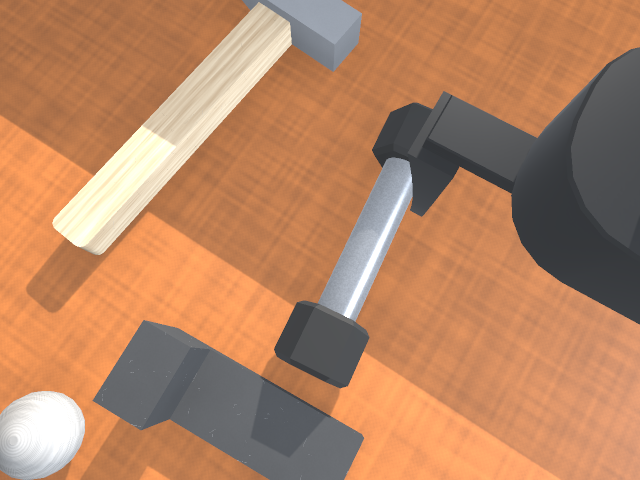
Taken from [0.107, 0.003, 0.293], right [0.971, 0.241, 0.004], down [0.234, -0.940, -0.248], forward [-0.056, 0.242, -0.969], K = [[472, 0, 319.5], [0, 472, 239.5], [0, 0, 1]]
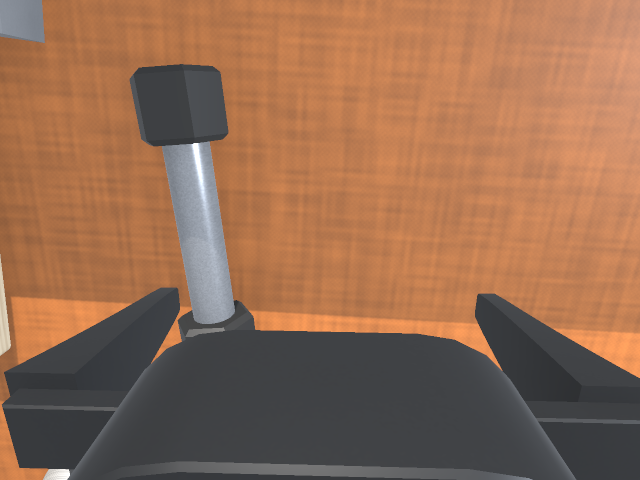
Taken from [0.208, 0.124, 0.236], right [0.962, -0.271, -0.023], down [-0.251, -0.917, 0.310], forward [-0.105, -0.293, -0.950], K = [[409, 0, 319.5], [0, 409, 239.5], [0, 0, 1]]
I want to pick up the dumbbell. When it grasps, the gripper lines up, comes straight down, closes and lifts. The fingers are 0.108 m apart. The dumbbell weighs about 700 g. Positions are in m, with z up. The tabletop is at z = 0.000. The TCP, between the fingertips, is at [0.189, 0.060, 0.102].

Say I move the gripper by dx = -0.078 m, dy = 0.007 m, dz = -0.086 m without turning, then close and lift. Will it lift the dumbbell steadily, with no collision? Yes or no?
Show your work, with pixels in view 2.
Open fingertips: [102, 252] and [288, 256]
Their height above the table: 0.016 m
Way in: clear.
The fingers overlap it by 0.016 m from their tips.
Width at the pads: 0.023 m
Once gripped, the pads press on it head-on.
Weight: about 700 g
Center of mass: [201, 233], 0.014 m horizontally from the middle of where it's gripped
The pads can hold that.
Answer: Yes

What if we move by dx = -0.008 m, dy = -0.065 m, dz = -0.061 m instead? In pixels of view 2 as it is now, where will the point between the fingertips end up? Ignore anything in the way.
[344, 356]

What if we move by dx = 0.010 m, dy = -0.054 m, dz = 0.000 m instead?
[387, 413]
